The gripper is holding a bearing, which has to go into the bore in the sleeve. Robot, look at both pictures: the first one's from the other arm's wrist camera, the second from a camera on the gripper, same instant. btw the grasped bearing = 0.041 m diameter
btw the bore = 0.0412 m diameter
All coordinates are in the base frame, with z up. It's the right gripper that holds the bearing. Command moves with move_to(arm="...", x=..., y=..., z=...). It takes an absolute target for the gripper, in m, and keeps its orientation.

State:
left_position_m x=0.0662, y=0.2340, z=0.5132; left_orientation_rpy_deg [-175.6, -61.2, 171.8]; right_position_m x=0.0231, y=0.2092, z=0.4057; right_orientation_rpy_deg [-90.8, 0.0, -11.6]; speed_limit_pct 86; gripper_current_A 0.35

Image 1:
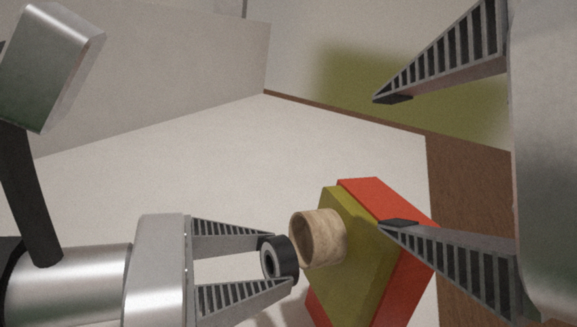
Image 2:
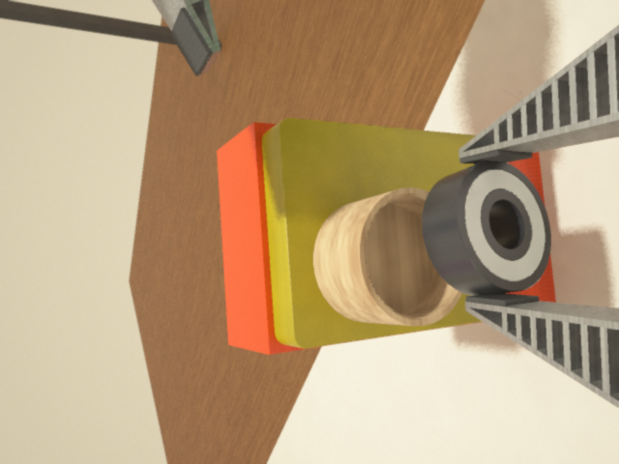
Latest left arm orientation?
[-175.6, -61.2, 171.8]
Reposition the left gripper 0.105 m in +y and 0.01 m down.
move_to(arm="left", x=0.0662, y=0.3390, z=0.5032)
